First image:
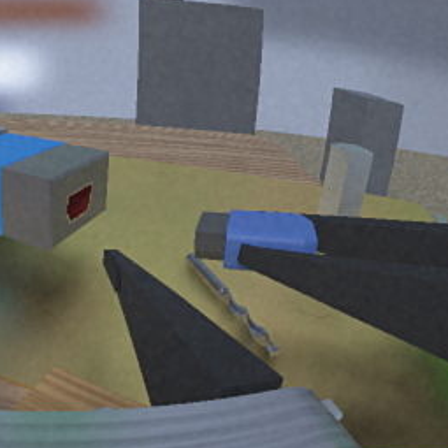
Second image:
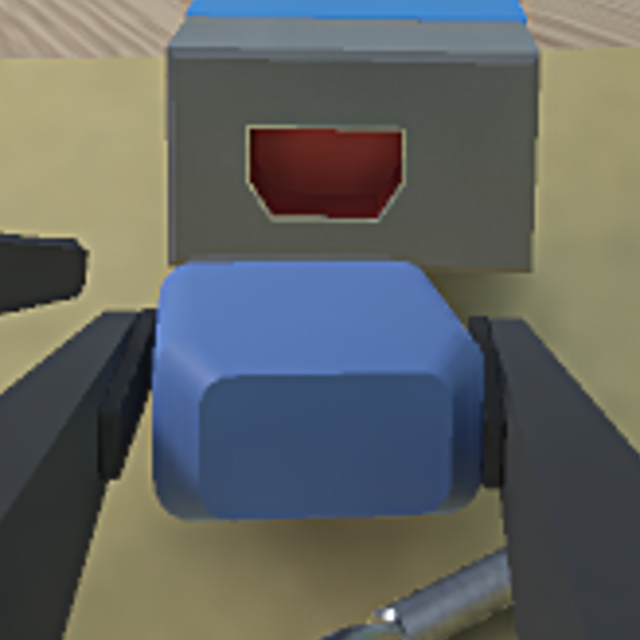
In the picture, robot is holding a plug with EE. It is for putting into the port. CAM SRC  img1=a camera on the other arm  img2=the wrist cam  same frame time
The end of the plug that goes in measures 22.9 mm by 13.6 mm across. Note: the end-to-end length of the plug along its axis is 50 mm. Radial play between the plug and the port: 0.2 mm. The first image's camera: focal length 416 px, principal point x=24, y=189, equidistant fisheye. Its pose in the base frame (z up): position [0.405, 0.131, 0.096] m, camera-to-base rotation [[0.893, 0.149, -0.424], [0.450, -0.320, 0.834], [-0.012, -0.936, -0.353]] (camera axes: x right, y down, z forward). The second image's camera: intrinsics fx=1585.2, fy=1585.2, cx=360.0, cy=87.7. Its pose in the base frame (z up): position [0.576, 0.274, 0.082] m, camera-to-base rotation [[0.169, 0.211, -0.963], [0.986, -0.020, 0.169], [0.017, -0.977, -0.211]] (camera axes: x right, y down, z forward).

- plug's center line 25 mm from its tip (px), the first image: x=255, y=239
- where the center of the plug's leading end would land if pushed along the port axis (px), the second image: x=310, y=172
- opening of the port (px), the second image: x=325, y=173
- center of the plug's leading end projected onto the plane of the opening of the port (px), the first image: x=77, y=204
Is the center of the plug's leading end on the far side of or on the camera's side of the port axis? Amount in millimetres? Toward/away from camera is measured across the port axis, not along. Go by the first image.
2.0 mm to the camera's side
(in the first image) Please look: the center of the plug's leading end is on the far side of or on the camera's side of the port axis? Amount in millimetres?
2.0 mm to the camera's side
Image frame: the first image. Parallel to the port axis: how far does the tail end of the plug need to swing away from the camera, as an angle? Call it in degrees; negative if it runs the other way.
-3
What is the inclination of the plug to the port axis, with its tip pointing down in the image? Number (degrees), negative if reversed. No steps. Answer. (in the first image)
+10
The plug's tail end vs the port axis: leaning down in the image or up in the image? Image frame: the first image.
up
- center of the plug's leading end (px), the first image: x=198, y=235
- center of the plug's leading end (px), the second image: x=288, y=311
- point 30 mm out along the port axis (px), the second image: x=317, y=232
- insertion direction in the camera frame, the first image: [-0.80, -0.20, 0.57]
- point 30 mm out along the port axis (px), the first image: x=135, y=217
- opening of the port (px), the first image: x=79, y=203
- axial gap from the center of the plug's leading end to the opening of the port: 60.8 mm
